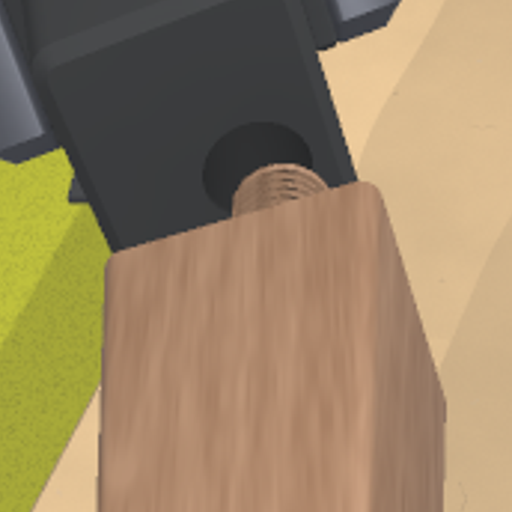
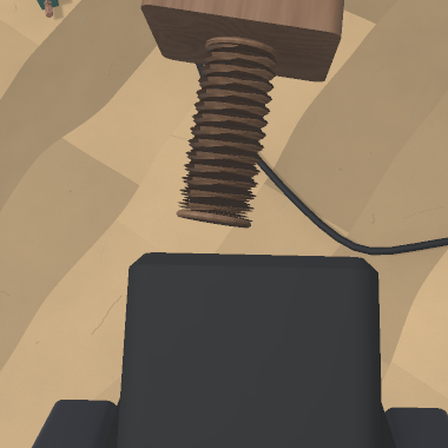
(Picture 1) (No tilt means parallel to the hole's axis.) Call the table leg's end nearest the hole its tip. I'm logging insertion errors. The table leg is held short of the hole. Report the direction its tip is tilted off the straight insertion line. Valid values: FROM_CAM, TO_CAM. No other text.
FROM_CAM
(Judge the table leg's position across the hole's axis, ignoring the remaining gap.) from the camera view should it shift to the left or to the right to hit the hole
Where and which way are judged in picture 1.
to the left
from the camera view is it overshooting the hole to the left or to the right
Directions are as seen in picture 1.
to the right
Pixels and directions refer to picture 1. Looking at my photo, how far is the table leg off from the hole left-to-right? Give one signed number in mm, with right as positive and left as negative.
+1.4 mm
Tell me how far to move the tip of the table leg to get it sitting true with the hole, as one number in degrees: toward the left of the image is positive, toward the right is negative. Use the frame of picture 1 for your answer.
8°
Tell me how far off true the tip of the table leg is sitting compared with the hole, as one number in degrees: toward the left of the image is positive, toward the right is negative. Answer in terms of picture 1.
-8°
